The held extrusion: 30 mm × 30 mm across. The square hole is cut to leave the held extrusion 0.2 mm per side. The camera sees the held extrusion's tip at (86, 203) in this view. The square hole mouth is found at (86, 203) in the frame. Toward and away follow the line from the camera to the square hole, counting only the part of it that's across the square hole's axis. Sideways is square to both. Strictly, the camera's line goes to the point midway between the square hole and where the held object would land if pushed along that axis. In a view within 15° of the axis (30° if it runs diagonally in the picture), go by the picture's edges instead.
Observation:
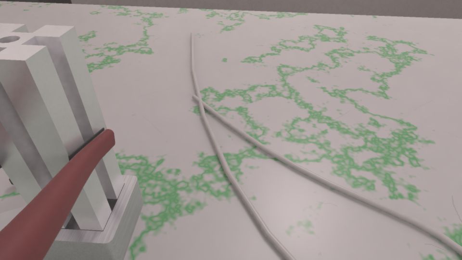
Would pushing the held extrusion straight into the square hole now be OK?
Yes. It's lined up and straight, so guide it straight in.
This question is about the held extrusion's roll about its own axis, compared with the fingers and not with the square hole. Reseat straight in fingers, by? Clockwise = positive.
-3.1°
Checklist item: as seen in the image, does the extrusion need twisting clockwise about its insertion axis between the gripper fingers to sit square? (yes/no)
No
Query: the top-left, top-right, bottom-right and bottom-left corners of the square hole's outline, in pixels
(72, 180), (124, 183), (103, 231), (41, 227)
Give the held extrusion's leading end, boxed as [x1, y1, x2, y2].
[42, 180, 124, 230]
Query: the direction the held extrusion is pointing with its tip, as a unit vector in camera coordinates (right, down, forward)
[-0.02, 0.78, 0.62]
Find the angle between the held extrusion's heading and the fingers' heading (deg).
71.7 degrees
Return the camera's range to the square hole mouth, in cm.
17.3 cm
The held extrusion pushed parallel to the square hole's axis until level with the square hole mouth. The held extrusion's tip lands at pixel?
(86, 203)
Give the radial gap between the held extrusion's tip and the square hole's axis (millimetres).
0.0 mm
